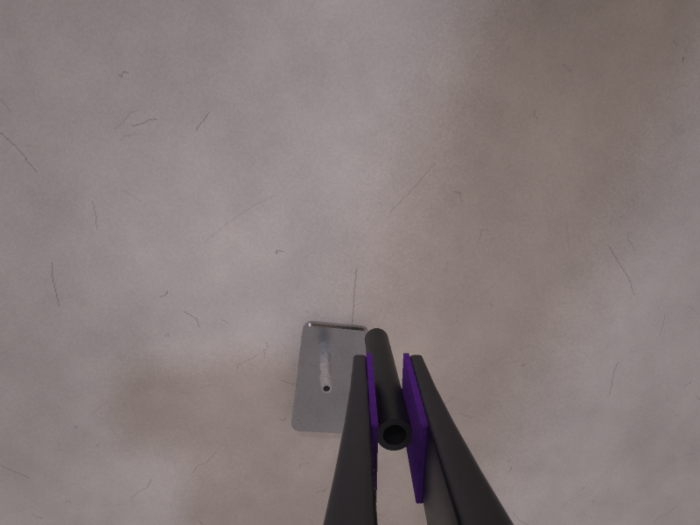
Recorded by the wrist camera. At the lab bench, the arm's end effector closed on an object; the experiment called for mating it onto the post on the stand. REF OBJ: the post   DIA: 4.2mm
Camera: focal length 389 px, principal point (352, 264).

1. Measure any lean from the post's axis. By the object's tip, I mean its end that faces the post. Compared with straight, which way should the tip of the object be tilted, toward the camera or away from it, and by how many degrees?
Toward the camera, 1.9°

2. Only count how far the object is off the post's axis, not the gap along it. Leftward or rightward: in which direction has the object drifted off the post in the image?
Rightward

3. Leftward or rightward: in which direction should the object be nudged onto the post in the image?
Leftward

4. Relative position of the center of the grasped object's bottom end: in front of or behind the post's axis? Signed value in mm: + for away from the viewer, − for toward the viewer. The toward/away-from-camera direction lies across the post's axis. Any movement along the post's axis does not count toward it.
-14.4

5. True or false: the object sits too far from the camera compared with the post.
False

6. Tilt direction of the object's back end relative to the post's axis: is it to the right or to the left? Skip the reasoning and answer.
left
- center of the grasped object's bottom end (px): (376, 338)
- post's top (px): (326, 388)
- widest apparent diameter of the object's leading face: 24 px
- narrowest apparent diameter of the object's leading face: 22 px
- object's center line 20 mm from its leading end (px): (382, 373)
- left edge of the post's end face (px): (321, 389)
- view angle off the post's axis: 33.3 deg
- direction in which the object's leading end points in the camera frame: [-0.02, -0.25, 0.97]
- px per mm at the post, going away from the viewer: 2.8

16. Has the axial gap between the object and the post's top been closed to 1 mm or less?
yes
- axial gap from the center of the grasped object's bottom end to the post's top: 0.8 mm
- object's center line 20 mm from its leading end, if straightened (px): (388, 374)
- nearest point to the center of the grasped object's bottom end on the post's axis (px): (326, 390)
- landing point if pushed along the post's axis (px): (375, 337)
